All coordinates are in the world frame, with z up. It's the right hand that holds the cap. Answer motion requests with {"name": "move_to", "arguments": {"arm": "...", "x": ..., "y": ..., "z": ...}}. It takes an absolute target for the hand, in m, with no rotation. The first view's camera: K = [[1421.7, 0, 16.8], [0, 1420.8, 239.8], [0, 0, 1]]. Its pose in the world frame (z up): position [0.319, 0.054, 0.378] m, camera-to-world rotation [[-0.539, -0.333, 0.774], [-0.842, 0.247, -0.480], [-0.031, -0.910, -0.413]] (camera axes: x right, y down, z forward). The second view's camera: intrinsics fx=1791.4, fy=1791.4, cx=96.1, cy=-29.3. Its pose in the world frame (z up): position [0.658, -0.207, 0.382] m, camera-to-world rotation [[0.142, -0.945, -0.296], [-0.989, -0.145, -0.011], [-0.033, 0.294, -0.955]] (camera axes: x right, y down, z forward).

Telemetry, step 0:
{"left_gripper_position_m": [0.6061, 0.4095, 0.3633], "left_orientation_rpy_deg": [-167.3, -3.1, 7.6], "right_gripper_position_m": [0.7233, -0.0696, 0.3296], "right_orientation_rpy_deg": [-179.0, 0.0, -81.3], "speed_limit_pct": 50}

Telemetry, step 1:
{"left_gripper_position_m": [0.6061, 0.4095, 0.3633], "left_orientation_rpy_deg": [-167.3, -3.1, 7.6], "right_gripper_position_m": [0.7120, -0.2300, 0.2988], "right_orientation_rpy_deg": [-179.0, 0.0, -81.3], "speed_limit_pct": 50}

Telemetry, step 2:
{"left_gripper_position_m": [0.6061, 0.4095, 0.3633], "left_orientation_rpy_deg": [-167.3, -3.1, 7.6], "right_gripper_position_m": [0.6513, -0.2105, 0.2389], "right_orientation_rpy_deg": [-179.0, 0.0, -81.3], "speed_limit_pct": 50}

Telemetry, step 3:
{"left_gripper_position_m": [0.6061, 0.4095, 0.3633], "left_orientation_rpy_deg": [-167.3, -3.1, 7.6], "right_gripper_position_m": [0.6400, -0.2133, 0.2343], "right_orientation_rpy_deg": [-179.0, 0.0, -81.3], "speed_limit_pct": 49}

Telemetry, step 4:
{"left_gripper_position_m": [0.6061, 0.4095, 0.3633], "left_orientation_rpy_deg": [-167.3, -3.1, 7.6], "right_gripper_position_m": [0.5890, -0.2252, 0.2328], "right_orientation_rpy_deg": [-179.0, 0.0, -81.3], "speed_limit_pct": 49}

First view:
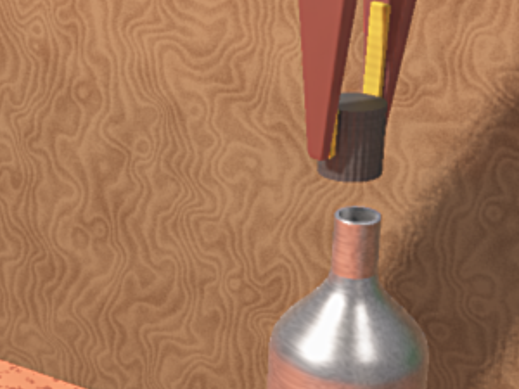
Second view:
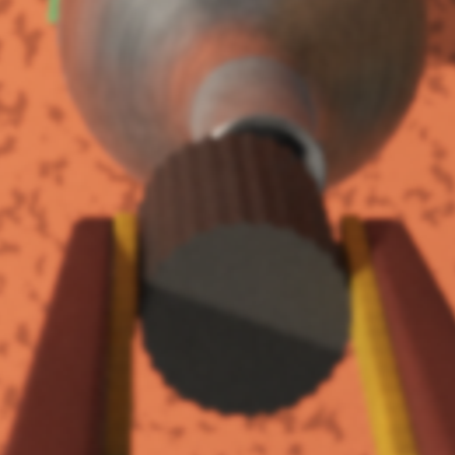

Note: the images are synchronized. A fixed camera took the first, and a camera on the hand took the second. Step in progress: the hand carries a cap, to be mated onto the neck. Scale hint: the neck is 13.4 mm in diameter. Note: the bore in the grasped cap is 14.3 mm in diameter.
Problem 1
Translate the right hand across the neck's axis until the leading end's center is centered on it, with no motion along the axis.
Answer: {"name": "move_to", "arguments": {"arm": "right", "x": 0.5882, "y": -0.2291, "z": 0.2328}}
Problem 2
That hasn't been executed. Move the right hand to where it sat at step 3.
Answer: {"name": "move_to", "arguments": {"arm": "right", "x": 0.6400, "y": -0.2133, "z": 0.2343}}
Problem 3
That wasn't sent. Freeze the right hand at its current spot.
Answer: {"name": "move_to", "arguments": {"arm": "right", "x": 0.5890, "y": -0.2252, "z": 0.2328}}
